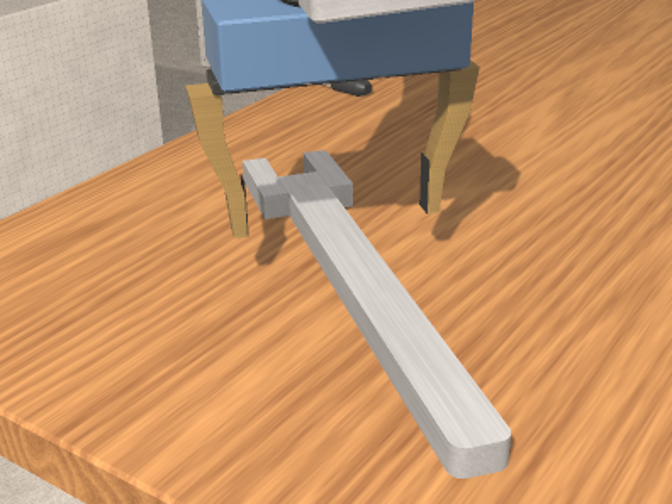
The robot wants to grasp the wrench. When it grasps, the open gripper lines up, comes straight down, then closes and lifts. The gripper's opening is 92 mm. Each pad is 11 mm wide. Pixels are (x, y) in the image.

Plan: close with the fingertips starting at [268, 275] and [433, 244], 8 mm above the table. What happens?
It's held firmly, and lifts cleanly.
